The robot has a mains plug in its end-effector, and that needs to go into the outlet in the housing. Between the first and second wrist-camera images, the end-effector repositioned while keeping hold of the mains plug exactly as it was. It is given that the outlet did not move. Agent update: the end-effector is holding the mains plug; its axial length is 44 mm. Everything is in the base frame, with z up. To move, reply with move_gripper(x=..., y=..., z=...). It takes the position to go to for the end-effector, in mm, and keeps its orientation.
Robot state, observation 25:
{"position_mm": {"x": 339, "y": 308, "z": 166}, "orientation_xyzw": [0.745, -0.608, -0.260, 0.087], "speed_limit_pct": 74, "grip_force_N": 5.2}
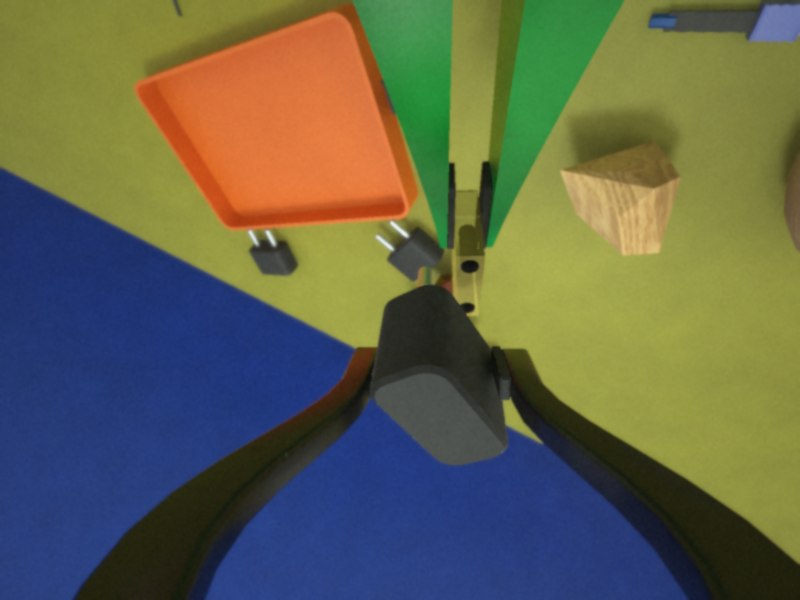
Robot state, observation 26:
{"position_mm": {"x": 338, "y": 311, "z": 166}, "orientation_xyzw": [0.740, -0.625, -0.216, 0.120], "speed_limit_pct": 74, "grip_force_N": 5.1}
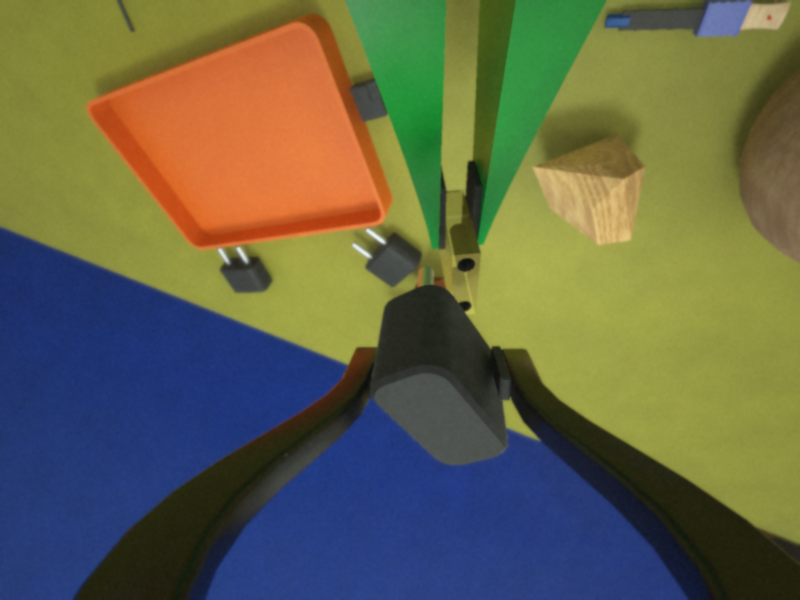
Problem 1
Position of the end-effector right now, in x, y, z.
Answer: {"x": 338, "y": 311, "z": 166}
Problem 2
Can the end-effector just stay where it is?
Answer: move_gripper(x=338, y=311, z=166)
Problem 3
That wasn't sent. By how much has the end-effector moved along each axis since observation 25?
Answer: {"x": -1, "y": 3, "z": 0}
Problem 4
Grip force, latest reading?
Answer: 5.1 N
